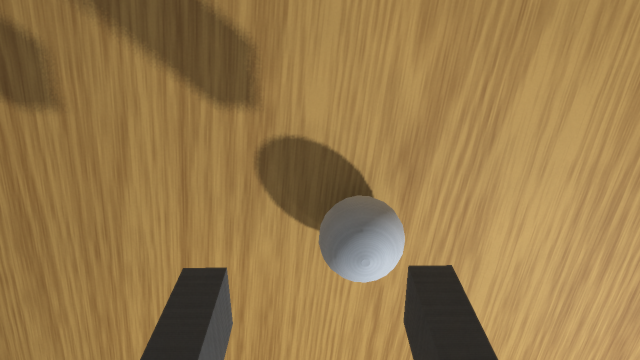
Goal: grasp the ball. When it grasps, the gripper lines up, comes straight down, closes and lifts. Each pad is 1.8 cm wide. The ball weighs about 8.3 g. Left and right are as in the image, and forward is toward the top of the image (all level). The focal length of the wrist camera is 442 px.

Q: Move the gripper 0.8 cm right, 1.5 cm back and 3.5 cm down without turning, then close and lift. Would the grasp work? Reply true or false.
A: true

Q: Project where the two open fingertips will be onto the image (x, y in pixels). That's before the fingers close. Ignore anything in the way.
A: (274, 265) and (406, 264)
